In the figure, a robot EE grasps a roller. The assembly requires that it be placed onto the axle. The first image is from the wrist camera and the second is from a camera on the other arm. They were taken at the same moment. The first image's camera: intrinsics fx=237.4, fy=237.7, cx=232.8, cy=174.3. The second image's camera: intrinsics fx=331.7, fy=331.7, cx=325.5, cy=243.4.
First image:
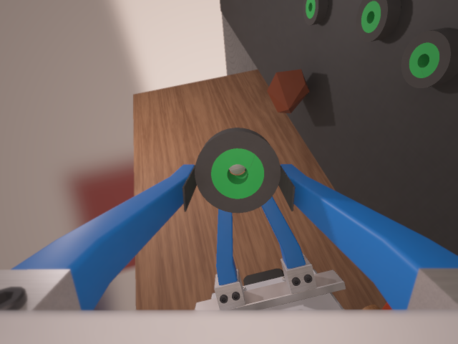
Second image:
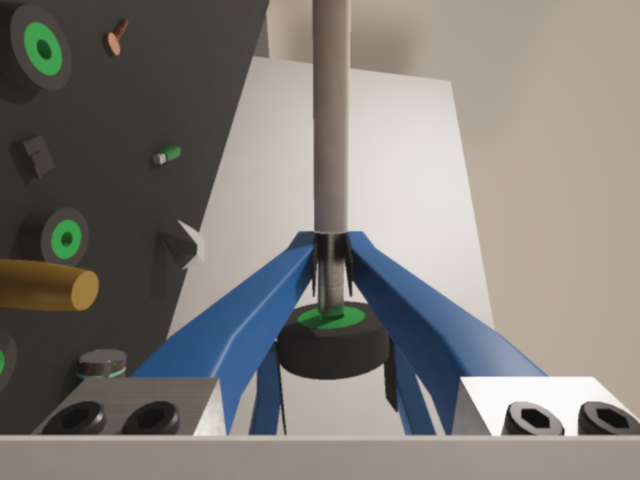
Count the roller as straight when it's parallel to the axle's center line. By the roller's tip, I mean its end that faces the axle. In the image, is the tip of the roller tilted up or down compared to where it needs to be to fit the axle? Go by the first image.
up
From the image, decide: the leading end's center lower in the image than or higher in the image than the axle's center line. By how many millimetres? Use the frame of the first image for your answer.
lower, 0.1 mm
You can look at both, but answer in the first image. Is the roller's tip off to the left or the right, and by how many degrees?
The right, 3°
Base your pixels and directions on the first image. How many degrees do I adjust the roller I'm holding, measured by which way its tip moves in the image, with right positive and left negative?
-3°
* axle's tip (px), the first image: (237, 165)
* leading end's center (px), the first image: (237, 166)
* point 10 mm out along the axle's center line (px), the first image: (238, 169)
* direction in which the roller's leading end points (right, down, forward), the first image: [0.00, -0.32, 0.95]
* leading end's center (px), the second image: (331, 316)
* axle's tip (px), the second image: (330, 310)
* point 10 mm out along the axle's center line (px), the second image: (330, 335)
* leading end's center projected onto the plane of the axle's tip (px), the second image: (331, 310)
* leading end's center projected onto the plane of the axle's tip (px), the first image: (236, 165)
